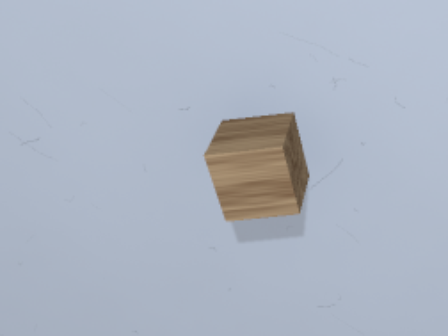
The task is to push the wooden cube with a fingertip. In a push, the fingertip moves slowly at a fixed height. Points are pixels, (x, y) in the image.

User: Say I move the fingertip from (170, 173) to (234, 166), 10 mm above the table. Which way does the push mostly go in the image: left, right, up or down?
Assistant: right

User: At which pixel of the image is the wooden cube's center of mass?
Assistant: (260, 166)

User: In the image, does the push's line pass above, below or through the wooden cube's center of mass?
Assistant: Through it

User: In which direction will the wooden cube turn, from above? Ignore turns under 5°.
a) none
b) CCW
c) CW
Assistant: a
